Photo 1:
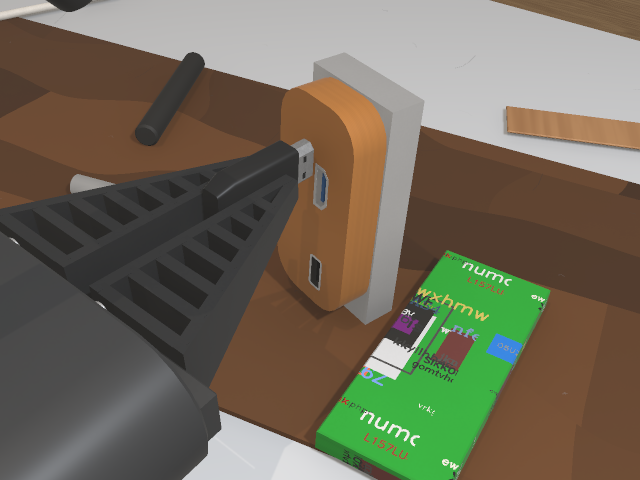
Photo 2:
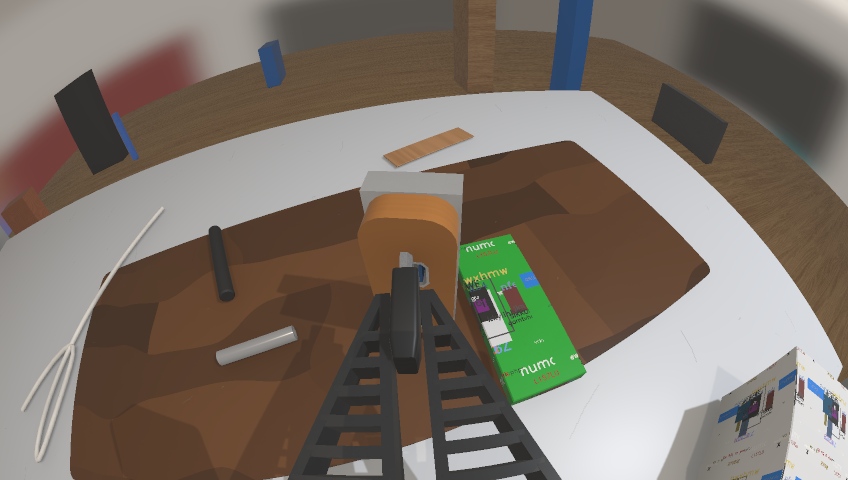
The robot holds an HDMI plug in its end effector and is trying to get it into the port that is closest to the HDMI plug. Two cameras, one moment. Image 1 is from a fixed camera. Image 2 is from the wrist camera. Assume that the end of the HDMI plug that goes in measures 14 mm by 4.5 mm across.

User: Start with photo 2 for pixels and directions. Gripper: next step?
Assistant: Swing the HDMI plug's back end 8.3° left, pivoting on its tip. Shift the HDMI plug 6 mm right and 9 mm to the far side. Then slide it straight in.
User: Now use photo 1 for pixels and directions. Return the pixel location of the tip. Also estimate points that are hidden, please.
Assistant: (308, 159)
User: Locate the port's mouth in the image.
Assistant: (320, 188)
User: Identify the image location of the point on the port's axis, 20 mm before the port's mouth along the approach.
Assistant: (271, 209)
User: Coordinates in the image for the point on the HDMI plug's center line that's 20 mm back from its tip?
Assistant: (263, 184)
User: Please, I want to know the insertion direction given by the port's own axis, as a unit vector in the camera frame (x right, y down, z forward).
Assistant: [0.78, -0.36, 0.51]
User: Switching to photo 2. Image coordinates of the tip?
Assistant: (407, 263)
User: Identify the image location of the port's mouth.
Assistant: (420, 275)
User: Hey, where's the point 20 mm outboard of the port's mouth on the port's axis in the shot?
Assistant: (413, 317)
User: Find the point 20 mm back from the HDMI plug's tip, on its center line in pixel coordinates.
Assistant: (406, 308)
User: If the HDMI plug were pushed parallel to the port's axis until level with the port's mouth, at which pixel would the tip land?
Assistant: (408, 258)
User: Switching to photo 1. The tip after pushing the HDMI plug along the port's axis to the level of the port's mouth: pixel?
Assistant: (315, 156)
